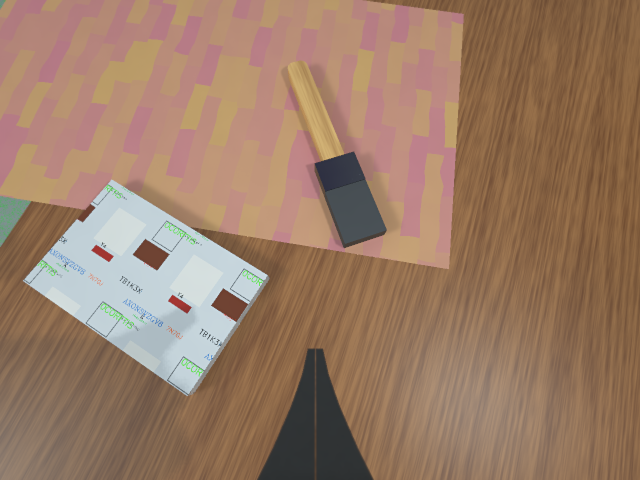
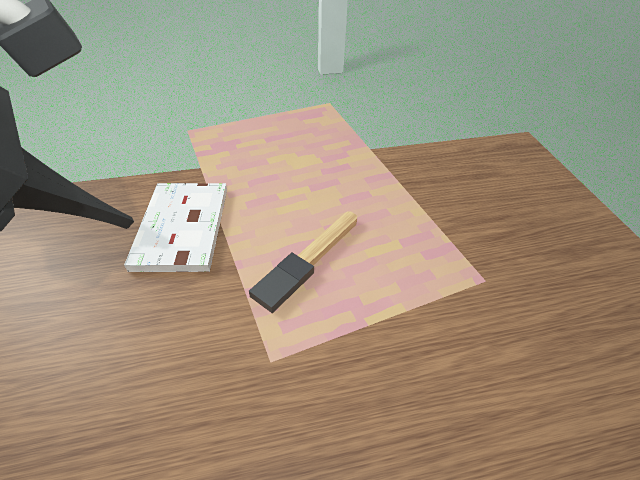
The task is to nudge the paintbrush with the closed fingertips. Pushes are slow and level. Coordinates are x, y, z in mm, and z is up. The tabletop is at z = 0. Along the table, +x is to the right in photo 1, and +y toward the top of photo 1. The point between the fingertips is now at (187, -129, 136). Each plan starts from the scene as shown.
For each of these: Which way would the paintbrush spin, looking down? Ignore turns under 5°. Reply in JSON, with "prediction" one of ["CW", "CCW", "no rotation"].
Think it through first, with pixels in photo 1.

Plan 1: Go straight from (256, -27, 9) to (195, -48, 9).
Center of mass: (332, 157)
Path: (404, 216) to (325, 242)
Looking along the push, its line passes 68 mm left of the center of mass.
Pushing on the left turns it clockwise.
Answer: {"prediction": "CW"}

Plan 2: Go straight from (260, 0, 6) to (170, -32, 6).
Center of mass: (332, 157)
Path: (406, 186) to (293, 222)
Looking along the push, its line passes 44 mm left of the center of mass.
Pushing on the left turns it clockwise.
Answer: {"prediction": "CW"}

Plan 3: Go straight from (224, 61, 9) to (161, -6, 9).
Center of mass: (332, 157)
Path: (359, 119) to (282, 191)
Looking along the push, its line passes 8 mm right of the center of mass.
Pushing on the right turns it counterclockwise.
Answer: {"prediction": "CCW"}
